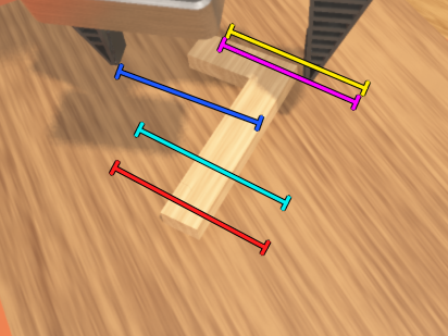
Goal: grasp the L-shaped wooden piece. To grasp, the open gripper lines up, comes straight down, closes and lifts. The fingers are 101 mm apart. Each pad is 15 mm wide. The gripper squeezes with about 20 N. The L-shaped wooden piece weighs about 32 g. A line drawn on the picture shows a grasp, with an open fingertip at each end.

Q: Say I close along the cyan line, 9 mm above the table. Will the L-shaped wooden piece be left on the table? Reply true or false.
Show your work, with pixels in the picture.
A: Open fingertips: (139, 129) and (286, 203)
Way in: clear.
The fingers overlap it by 4 mm from their tips.
Width at the pads: 22 mm
Once gripped, the pads press on it head-on.
Weight: about 32 g
Center of mass: (233, 116), 39 mm horizontally from the middle of where it's gripped
The pads can hold that.
Answer: false
